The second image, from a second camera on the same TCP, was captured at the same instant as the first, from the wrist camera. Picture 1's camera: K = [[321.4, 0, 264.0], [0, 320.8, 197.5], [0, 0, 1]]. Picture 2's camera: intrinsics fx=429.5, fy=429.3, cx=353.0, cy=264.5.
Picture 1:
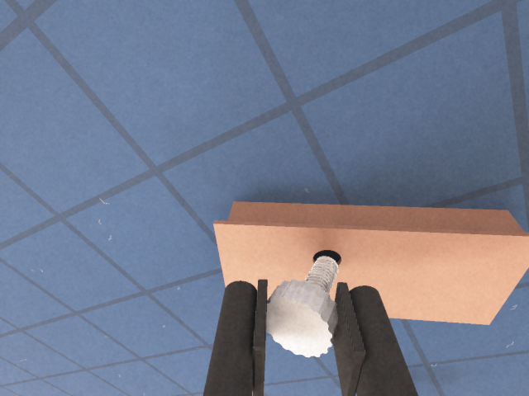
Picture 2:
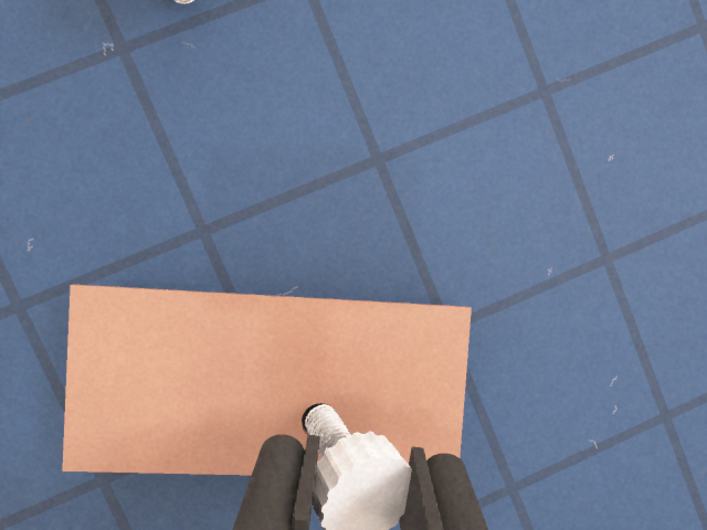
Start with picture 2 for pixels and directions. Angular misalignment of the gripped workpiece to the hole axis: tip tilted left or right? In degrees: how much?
Left, 19.0°
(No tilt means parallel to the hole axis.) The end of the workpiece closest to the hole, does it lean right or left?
It leans left.
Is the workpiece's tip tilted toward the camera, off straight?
Yes.
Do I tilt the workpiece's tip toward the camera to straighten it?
No.
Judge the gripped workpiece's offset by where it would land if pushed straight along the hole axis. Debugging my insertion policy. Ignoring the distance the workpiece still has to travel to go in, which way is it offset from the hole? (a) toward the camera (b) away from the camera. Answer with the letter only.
a
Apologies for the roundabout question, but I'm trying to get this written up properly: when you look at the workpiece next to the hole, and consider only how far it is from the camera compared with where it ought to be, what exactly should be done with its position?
Move it farther from the camera
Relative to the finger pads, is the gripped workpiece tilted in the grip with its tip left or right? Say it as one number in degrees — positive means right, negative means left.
-24.4
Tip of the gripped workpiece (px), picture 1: (327, 266)
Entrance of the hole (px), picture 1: (327, 259)
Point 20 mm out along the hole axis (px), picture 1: (330, 315)
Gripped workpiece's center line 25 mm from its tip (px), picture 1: (298, 321)
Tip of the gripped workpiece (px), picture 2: (320, 418)
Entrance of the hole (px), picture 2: (320, 421)
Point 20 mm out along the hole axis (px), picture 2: (320, 462)
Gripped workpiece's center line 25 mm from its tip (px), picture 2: (364, 492)
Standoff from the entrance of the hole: 0.15 cm
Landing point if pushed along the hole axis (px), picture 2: (320, 416)
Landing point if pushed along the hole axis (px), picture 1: (326, 262)
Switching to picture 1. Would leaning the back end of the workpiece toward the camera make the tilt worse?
Yes
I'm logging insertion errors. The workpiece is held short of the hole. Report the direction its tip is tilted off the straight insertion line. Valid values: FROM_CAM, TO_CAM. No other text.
FROM_CAM
